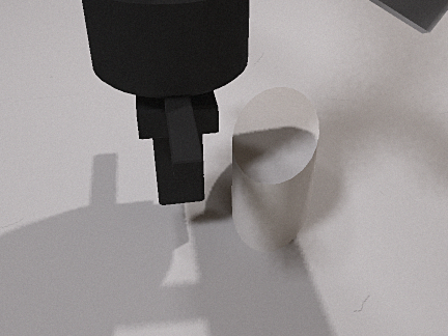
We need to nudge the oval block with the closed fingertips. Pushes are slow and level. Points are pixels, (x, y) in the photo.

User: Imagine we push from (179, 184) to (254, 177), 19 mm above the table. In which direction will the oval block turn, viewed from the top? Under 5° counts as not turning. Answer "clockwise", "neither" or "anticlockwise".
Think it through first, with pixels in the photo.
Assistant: In the photo, it goes mostly right.
The center of mass is at (274, 162).
The push's line passes below the center of mass.
Pushing right, below the center of mass, turns it counterclockwise.
Answer: anticlockwise
